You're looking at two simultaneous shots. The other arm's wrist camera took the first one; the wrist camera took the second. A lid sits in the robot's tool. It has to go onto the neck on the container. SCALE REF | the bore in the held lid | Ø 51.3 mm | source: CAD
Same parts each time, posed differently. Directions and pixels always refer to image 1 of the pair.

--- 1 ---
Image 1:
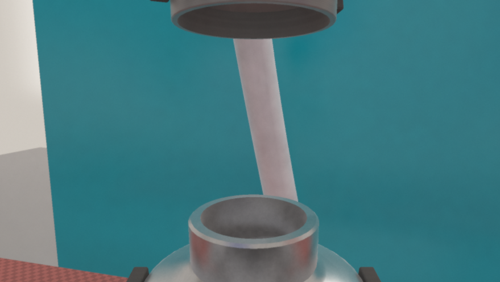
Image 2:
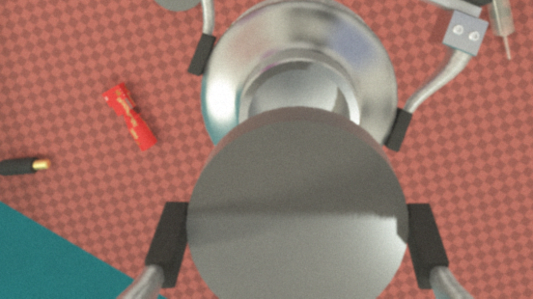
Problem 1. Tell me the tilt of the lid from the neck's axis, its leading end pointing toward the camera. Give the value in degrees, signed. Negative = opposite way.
0
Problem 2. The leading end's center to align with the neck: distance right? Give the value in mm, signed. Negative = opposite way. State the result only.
0.0
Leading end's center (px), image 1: (253, 25)

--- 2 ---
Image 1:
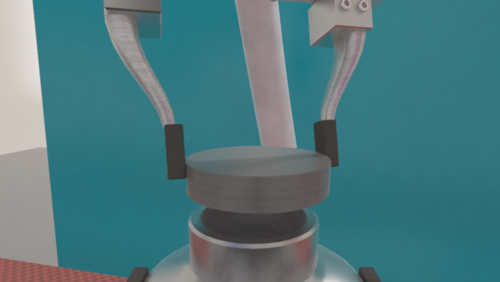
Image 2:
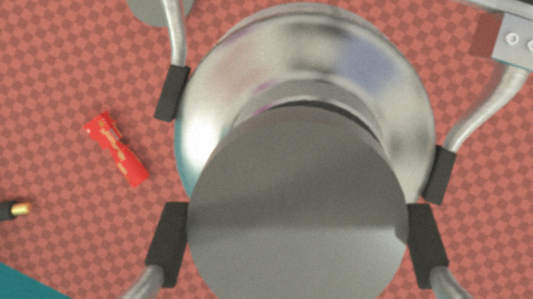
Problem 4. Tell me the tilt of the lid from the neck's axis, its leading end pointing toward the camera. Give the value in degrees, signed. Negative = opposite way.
0
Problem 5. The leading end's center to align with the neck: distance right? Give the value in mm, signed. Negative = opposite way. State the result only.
-1.6
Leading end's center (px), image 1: (257, 187)

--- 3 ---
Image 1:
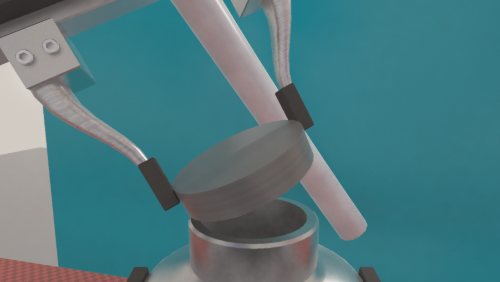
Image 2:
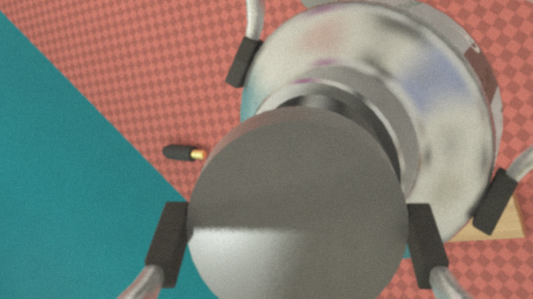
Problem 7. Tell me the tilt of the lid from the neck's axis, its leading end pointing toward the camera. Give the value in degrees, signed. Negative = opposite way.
-9
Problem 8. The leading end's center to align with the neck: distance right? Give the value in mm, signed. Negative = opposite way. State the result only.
+2.0
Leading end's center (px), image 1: (248, 178)

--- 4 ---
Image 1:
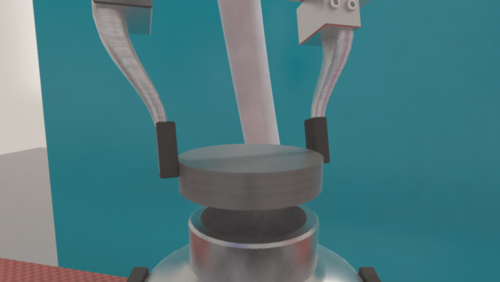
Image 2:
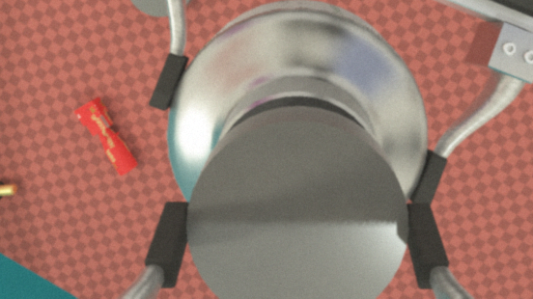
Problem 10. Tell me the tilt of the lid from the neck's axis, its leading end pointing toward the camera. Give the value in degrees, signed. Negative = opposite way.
0
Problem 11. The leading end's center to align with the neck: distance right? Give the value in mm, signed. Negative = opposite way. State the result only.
+1.2
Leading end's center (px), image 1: (250, 184)

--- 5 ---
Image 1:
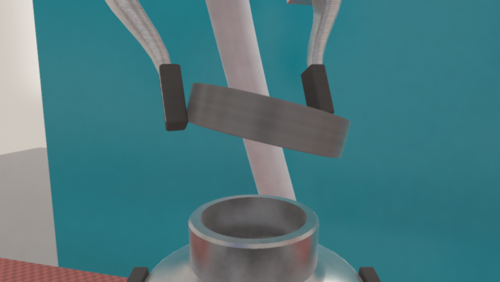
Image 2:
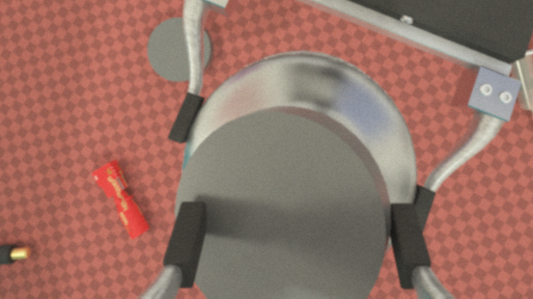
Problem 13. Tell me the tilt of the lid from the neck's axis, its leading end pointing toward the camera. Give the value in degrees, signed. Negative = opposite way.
+5
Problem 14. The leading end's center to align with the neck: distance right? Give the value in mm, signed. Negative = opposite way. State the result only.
-3.2
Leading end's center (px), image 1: (262, 138)

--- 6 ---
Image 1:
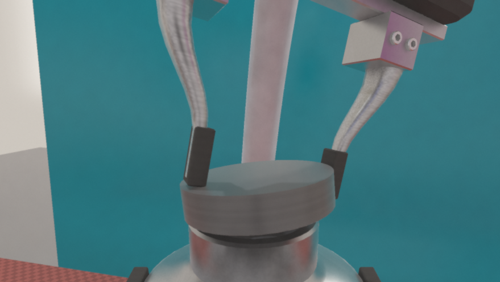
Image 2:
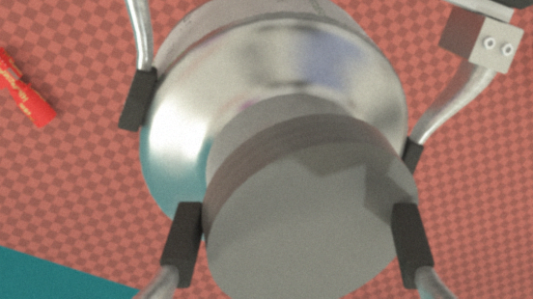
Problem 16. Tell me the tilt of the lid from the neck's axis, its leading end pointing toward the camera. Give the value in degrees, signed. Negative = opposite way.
+3
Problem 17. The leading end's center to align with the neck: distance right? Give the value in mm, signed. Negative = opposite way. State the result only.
-2.2
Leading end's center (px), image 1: (259, 205)
